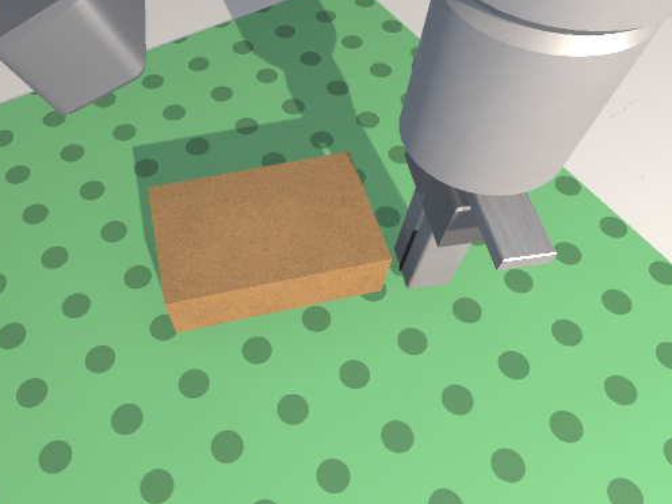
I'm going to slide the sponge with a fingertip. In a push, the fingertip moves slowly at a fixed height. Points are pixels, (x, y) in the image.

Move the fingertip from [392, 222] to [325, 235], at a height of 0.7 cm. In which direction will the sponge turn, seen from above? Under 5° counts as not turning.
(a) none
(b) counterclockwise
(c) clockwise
a

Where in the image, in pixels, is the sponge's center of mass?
[265, 239]

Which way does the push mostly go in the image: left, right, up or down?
left
